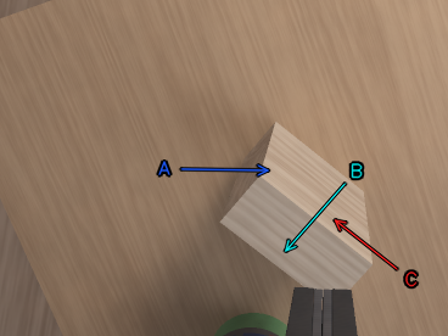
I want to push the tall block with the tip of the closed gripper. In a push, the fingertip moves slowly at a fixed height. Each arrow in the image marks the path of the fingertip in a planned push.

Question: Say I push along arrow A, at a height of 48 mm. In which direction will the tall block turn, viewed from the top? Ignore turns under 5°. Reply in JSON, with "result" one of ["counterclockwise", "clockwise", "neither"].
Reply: {"result": "clockwise"}
